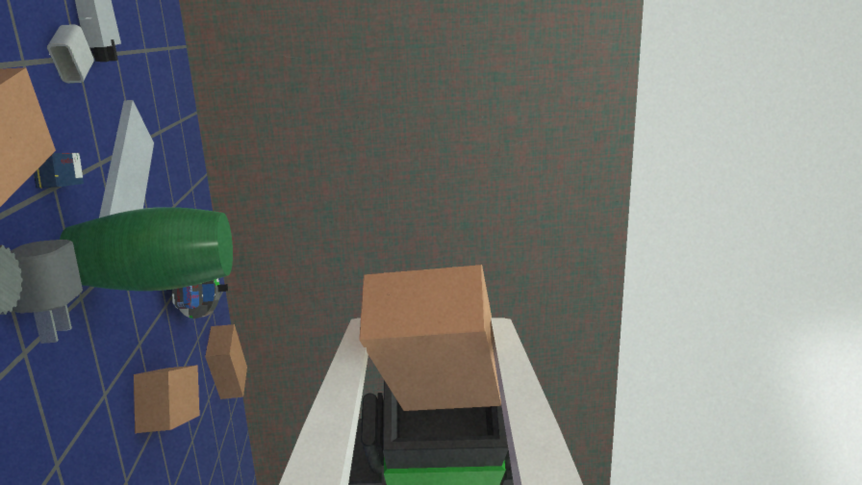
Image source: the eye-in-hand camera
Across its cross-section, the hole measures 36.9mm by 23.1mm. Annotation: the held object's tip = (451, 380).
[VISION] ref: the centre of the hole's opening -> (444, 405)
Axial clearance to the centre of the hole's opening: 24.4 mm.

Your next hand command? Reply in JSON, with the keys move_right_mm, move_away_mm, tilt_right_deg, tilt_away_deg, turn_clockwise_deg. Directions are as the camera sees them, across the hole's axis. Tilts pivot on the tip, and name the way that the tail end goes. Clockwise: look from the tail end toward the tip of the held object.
{"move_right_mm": -2.1, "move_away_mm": -0.9, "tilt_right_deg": 9, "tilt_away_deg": 1, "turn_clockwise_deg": -1}
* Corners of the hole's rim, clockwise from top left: (396, 377), (489, 375), (494, 433), (396, 436)
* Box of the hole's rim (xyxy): [396, 375, 494, 436]
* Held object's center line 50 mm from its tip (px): (428, 318)
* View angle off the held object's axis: 21.8°
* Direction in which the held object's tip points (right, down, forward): [0.16, 0.54, 0.83]
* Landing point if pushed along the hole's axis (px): (449, 403)
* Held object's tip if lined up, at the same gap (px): (445, 382)
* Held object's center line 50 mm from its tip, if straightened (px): (456, 317)
